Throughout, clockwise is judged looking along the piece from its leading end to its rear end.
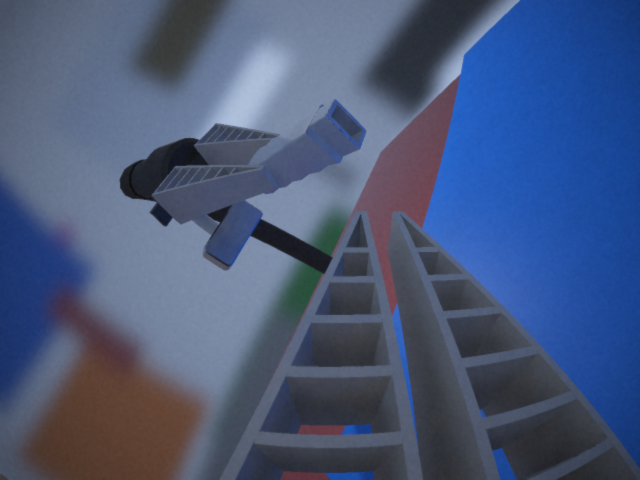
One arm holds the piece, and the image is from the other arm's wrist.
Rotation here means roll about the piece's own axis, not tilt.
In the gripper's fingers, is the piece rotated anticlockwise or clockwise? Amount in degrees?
Anticlockwise, 6 deg

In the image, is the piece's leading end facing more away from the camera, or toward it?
Toward
